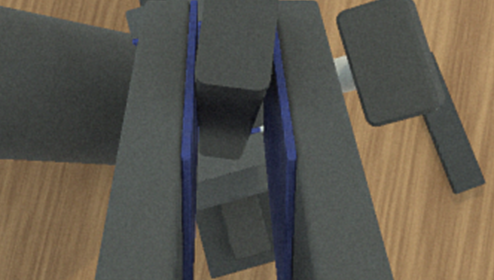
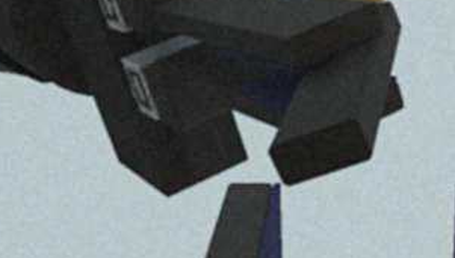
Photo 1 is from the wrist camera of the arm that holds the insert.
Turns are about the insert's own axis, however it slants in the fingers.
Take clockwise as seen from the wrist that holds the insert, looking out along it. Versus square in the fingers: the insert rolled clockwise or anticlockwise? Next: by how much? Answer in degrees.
Clockwise, 7 degrees
